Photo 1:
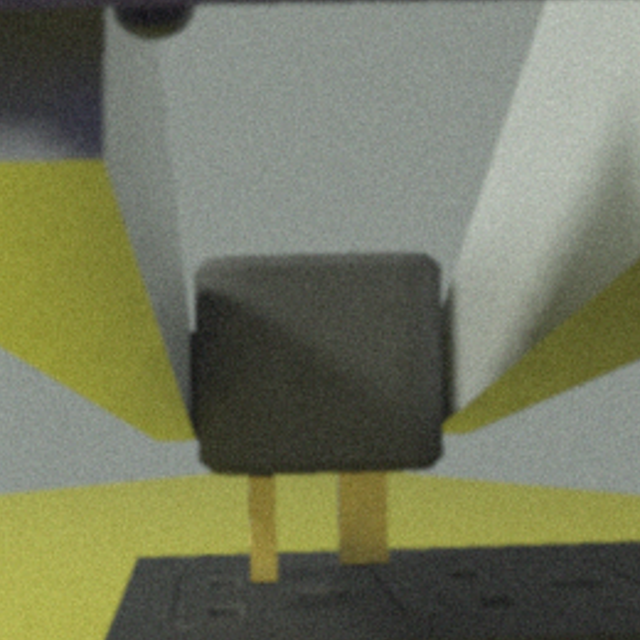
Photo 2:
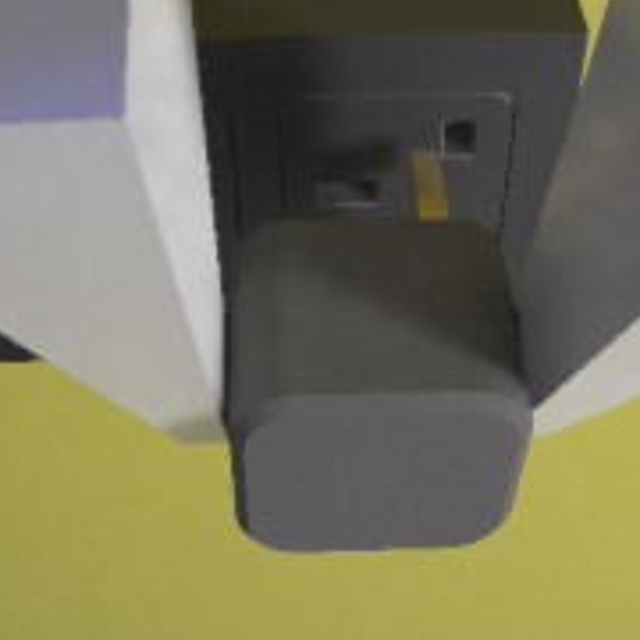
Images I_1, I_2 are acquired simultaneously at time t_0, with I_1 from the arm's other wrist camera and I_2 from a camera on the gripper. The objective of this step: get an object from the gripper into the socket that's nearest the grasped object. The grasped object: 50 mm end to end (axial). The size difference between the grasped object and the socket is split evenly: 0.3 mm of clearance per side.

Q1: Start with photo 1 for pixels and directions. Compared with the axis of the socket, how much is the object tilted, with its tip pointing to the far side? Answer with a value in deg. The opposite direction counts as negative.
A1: 0
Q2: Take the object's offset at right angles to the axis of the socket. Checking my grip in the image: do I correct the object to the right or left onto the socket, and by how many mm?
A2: Left, 6 mm
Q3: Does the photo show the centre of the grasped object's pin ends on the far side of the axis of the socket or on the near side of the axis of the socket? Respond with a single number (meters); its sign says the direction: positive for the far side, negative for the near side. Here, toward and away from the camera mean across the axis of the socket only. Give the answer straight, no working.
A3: +0.001
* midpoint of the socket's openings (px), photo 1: [282, 593]
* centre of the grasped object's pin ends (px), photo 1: [318, 565]
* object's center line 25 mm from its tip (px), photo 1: [315, 417]
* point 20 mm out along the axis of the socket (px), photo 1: [279, 475]
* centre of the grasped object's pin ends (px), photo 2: [357, 215]
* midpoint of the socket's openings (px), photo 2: [395, 192]
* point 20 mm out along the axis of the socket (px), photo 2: [405, 286]
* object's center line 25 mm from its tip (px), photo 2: [367, 339]
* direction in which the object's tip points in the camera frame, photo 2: [-0.03, -0.82, 0.57]
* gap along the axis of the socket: 0.005 m
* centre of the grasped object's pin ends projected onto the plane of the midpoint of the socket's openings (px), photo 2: [355, 195]
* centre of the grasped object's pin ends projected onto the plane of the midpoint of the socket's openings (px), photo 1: [319, 591]
